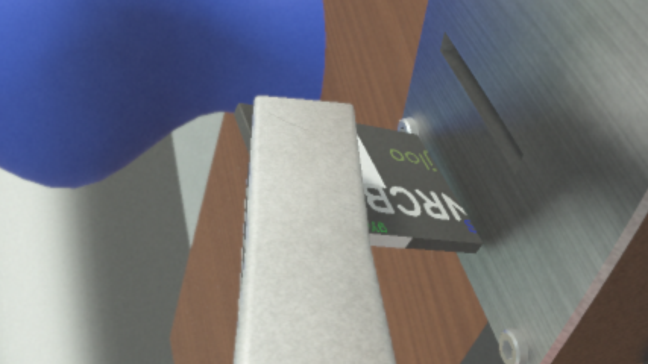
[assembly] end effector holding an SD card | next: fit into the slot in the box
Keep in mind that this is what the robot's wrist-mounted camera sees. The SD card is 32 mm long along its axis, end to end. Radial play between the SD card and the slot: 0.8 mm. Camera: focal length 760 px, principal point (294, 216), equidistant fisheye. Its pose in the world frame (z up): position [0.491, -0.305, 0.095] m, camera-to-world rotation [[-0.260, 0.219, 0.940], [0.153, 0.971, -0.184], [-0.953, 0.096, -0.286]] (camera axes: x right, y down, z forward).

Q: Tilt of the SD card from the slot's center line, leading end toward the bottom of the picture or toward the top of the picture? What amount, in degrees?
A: 14° down
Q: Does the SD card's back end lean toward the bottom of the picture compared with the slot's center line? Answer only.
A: No
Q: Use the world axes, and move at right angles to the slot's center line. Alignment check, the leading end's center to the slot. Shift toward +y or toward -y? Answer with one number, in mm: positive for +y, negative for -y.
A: -9
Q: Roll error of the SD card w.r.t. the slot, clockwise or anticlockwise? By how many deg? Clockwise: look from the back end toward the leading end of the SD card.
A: 3° anticlockwise
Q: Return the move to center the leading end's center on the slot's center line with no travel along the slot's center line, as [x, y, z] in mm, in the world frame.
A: [-15.9, -9.0, 1.7]
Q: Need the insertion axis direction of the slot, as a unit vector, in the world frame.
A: [-0.08, -0.04, -1.00]
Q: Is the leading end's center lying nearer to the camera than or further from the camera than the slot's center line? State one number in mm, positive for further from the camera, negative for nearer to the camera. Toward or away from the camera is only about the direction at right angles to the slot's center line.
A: 13
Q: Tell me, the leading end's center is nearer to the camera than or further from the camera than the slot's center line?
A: Further
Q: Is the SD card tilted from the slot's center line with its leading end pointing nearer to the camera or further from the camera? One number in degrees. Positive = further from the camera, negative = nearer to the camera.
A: 17
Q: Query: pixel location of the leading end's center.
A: (446, 190)
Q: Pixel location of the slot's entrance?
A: (478, 97)
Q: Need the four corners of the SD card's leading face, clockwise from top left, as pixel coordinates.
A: (418, 134), (484, 243), (476, 253), (411, 144)
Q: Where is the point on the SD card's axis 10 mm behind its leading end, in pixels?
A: (393, 183)
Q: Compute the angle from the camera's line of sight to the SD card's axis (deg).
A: 50
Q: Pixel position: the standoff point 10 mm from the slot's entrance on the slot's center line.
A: (411, 105)
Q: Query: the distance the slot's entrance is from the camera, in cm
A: 10.4 cm
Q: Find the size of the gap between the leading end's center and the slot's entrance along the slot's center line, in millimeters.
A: 1
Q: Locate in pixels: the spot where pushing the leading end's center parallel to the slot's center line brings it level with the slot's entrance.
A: (451, 189)
